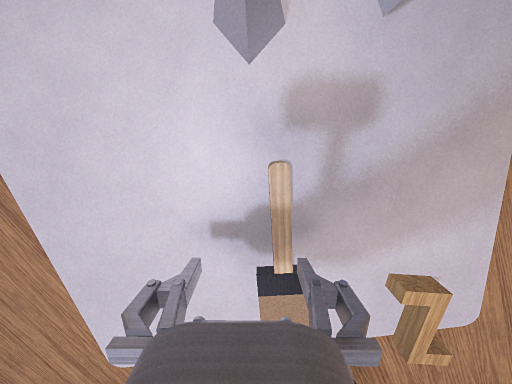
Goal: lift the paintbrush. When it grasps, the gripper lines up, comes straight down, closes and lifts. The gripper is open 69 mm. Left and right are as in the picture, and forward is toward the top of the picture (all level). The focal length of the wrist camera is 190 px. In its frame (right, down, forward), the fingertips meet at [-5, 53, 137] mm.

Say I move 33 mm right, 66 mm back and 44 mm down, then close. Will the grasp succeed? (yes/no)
yes

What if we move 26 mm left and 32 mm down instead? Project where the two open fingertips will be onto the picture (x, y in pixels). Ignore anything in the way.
[181, 241] and [259, 241]

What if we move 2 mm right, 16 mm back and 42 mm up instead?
[184, 342] and [314, 343]

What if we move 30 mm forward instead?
[197, 227] and [299, 227]

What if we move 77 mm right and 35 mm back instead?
[304, 303] and [394, 304]

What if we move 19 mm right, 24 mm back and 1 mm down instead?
[228, 290] and [319, 291]

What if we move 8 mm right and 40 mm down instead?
[222, 236] and [297, 236]

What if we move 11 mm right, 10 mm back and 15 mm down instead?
[220, 263] and [305, 264]
